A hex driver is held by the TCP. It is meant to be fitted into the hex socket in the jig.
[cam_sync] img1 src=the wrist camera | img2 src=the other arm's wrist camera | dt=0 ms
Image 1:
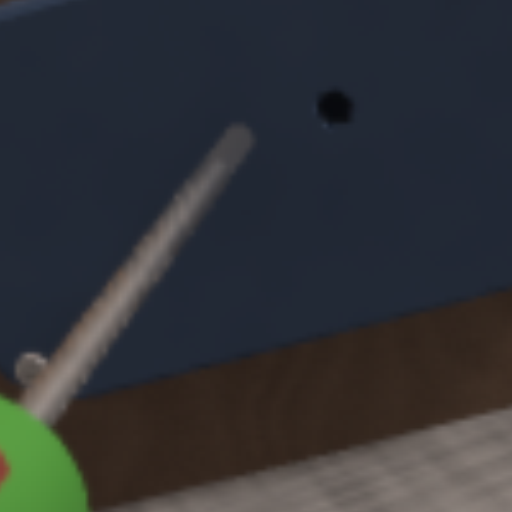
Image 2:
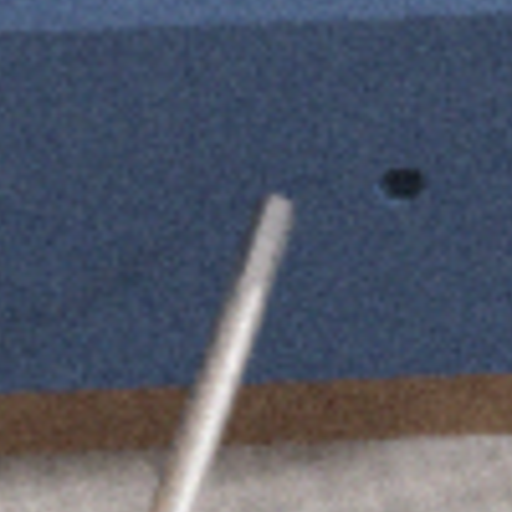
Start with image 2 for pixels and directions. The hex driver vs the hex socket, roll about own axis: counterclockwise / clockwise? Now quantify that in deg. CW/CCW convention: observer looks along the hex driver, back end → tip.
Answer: Unclear from this view: probably between 28° clockwise and 9° counterclockwise. I'd look again from closer, or from another side.
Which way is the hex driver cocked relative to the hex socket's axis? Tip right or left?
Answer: right
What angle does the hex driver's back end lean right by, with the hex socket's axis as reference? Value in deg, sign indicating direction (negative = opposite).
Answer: -19
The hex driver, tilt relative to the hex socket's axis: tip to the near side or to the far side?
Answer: near side
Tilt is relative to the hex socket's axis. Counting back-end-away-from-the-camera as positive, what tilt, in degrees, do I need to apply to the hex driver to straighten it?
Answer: -4 degrees
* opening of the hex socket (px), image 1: (334, 109)
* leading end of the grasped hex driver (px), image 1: (239, 138)
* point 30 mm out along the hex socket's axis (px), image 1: (347, 172)
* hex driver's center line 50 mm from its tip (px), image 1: (82, 350)
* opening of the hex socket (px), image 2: (401, 185)
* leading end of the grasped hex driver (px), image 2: (275, 206)
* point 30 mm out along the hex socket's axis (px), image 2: (434, 450)
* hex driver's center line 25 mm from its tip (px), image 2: (197, 437)
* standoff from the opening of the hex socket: 2.0 mm
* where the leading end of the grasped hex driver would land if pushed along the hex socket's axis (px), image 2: (274, 189)
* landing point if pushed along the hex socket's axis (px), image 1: (239, 134)
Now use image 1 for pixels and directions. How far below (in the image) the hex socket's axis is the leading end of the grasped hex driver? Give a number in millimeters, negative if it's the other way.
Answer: 3.5
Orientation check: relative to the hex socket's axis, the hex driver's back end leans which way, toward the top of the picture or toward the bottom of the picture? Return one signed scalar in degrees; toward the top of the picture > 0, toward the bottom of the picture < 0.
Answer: -11
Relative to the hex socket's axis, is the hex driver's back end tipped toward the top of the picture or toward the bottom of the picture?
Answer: down
